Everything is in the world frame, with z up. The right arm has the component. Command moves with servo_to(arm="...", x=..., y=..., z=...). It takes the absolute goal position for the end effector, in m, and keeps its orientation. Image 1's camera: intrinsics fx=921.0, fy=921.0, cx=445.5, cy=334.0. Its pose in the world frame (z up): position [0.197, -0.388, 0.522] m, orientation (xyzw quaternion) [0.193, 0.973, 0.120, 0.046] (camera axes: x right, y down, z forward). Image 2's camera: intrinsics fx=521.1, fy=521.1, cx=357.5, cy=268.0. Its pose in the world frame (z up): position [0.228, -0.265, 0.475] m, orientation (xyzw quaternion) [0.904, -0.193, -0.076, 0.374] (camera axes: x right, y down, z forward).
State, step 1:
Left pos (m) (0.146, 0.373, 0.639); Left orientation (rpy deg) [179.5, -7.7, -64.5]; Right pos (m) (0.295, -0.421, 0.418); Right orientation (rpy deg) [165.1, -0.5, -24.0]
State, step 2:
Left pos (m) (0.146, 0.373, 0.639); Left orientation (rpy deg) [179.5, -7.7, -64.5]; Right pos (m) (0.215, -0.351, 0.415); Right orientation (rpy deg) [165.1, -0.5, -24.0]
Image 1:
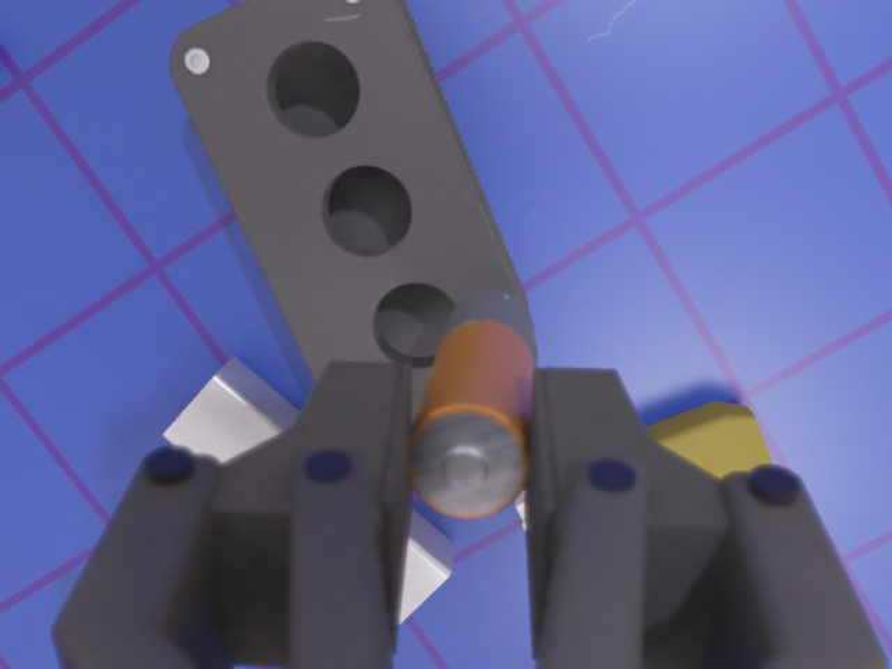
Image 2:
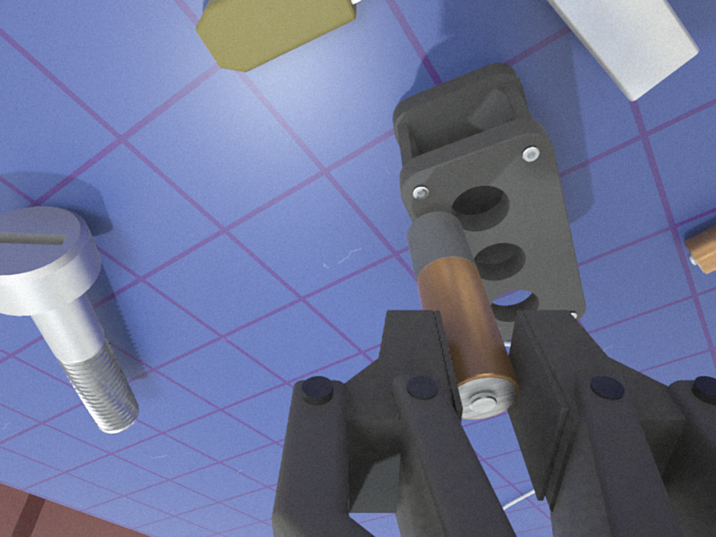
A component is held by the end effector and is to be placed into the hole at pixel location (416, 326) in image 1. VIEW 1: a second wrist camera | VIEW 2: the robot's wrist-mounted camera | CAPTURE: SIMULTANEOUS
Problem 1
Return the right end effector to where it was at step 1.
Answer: servo_to(arm="right", x=0.295, y=-0.421, z=0.418)

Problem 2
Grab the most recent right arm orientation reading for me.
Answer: [165.1, -0.5, -24.0]

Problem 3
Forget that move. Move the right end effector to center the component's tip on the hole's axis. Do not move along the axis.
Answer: servo_to(arm="right", x=0.227, y=-0.355, z=0.415)

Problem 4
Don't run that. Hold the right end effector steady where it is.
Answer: servo_to(arm="right", x=0.215, y=-0.351, z=0.415)
